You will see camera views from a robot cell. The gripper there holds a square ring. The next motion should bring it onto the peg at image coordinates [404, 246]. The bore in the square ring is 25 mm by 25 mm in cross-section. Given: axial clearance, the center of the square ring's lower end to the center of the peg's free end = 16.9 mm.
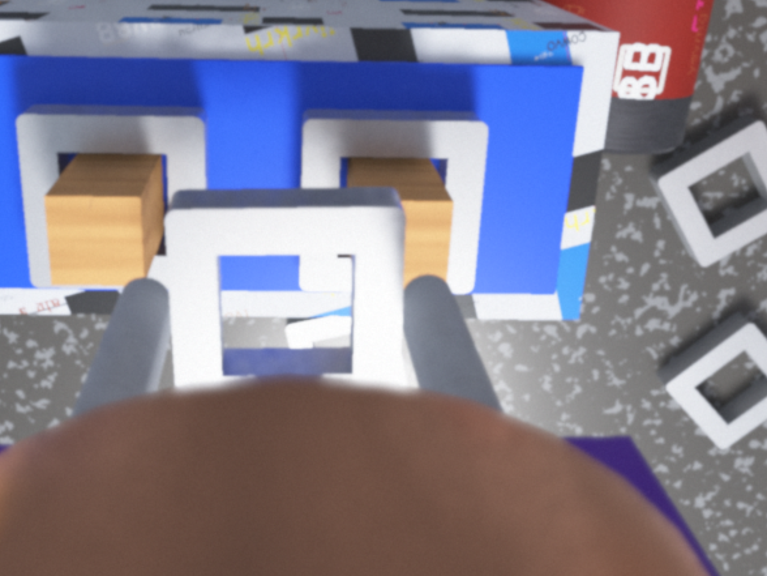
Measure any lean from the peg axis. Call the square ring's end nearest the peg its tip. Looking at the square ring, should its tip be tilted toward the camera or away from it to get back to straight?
away
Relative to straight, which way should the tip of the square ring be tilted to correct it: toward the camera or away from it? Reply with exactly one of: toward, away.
away
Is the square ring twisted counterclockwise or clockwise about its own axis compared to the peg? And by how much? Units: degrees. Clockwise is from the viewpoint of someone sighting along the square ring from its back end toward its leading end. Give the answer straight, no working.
Counterclockwise, 1.4 deg
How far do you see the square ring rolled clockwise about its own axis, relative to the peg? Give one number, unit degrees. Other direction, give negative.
-1.4
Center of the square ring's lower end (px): (286, 290)
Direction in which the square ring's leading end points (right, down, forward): [-0.03, -0.41, 0.91]
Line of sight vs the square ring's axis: 25.4 deg
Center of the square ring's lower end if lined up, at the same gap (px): (414, 276)
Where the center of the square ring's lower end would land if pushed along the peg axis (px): (285, 259)
